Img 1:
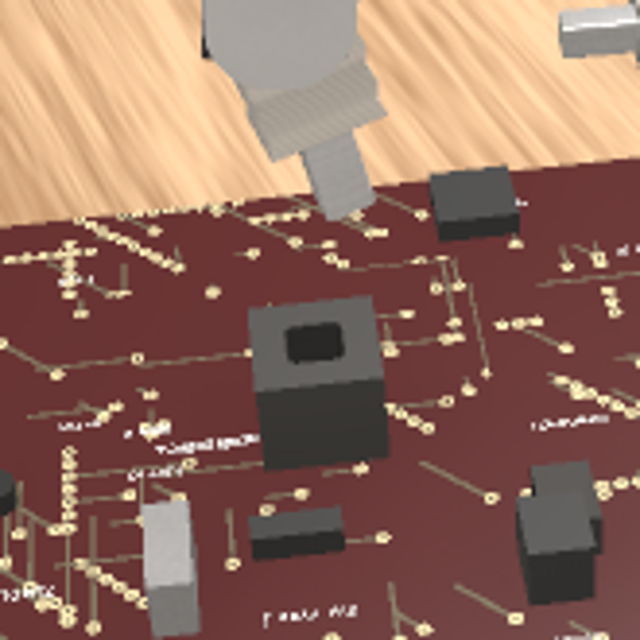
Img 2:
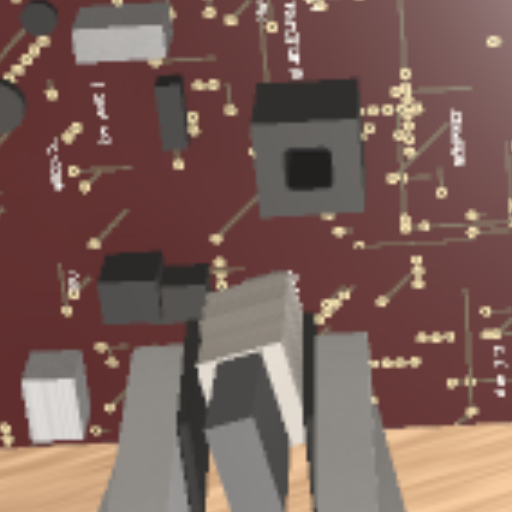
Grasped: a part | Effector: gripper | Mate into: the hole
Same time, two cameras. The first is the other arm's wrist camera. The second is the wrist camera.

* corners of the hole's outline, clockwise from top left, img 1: (284, 327), (339, 321), (344, 357), (288, 363)
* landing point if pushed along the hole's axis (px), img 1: (359, 364)
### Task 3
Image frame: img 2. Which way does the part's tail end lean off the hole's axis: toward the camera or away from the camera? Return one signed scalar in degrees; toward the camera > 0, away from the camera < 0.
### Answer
12
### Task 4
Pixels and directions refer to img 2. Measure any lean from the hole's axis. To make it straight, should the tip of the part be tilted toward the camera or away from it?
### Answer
The tip should be tilted 12° toward the camera.
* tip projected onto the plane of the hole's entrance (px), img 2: (277, 200)
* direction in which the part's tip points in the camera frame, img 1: [0.27, 0.76, 0.59]
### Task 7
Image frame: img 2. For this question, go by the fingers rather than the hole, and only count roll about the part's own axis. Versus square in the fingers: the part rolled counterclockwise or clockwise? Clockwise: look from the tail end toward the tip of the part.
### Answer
counterclockwise
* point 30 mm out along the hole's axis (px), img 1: (289, 89)
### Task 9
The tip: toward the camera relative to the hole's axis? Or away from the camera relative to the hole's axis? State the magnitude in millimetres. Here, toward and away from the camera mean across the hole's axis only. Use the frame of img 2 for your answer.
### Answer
away, 4.6 mm
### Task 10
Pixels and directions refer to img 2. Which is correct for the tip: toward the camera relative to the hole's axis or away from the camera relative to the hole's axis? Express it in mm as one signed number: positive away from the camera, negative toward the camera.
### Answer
4.6
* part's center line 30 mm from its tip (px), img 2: (251, 422)
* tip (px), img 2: (267, 295)
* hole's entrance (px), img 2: (308, 169)
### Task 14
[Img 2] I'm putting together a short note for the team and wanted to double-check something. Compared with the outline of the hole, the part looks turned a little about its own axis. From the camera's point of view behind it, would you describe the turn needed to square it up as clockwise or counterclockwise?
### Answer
Clockwise
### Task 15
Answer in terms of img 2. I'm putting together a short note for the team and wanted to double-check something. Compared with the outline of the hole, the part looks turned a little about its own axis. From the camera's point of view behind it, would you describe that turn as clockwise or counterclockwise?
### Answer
Counterclockwise
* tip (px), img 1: (345, 200)
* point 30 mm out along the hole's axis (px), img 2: (297, 315)
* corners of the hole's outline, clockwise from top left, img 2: (283, 149), (329, 147), (333, 188), (287, 190)
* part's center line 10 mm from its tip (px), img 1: (315, 112)
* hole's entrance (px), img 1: (314, 342)
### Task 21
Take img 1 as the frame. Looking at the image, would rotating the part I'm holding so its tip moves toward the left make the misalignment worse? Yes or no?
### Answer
No
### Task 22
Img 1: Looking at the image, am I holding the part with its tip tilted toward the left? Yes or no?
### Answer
No
